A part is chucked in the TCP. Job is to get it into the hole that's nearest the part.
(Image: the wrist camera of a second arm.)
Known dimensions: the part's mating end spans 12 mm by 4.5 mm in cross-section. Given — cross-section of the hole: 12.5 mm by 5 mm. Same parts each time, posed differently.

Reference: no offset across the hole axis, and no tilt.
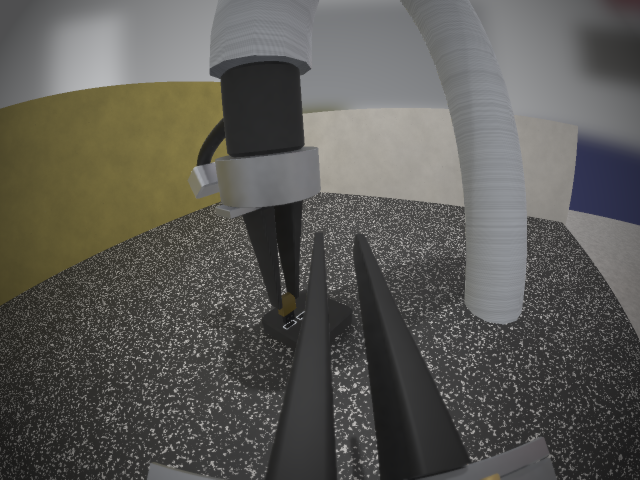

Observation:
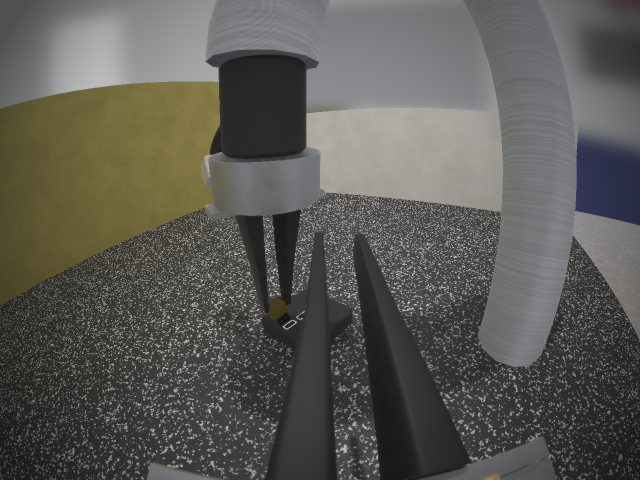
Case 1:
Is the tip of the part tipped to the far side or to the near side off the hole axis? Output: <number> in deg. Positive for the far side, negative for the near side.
10
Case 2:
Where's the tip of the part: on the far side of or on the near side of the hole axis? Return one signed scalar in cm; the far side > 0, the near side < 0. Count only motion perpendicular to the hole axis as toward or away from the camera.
-0.26
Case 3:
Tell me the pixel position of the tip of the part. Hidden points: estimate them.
(284, 321)
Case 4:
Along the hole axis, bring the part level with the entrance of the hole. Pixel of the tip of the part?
(285, 326)

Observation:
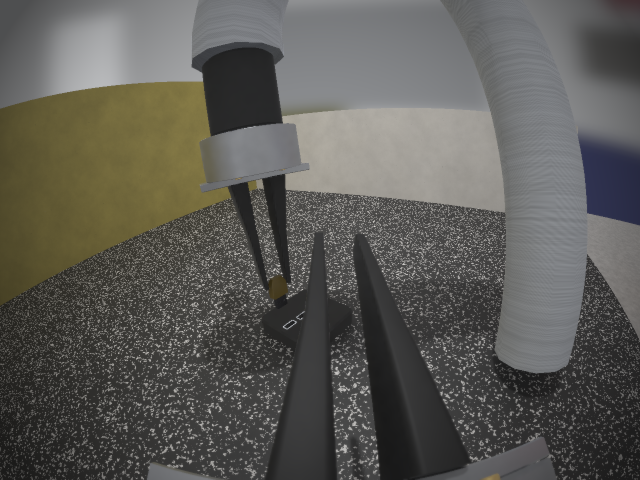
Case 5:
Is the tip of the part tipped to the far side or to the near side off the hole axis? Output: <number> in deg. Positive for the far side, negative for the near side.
-5
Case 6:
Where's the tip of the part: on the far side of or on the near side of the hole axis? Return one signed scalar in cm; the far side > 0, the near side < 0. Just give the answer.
0.27
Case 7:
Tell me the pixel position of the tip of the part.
(281, 305)
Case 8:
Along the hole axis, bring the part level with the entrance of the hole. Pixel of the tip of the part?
(284, 323)

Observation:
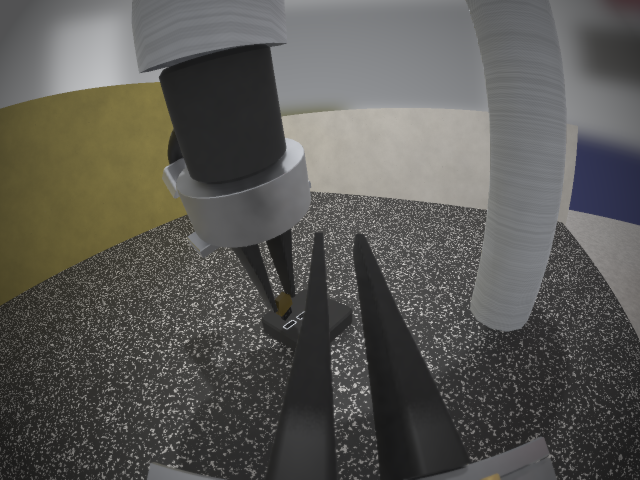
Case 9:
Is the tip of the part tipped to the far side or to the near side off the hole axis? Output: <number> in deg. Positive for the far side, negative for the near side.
17
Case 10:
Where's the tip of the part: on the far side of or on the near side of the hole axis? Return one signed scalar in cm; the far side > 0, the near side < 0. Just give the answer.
-0.11
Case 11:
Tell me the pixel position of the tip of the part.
(287, 315)
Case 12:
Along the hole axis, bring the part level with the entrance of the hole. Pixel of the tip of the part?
(288, 325)
